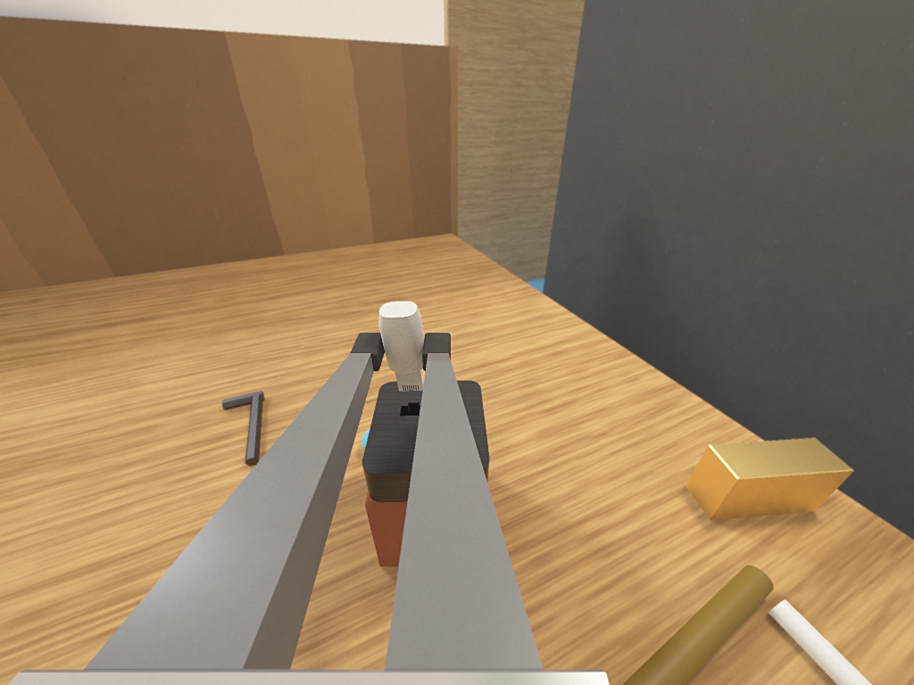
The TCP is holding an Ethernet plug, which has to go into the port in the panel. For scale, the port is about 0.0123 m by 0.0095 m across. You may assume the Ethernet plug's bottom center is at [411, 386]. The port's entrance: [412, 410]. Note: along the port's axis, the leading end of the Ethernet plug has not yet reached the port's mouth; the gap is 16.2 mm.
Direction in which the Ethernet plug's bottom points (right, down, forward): [0.05, 0.78, 0.63]
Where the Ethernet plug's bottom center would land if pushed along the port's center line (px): [414, 410]

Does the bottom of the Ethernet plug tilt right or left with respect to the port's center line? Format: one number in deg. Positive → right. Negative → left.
+4
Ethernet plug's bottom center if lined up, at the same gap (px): [410, 385]
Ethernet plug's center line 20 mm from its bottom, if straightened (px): [408, 351]
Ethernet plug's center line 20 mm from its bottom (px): [406, 354]

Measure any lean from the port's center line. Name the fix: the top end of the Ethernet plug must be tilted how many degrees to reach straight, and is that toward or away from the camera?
5 degrees away from the camera

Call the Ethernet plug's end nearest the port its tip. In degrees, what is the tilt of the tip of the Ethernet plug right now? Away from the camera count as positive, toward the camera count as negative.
+5°

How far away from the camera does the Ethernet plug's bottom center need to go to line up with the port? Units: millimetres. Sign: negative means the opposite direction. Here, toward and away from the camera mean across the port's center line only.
+0.3
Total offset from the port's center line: 0.8 mm
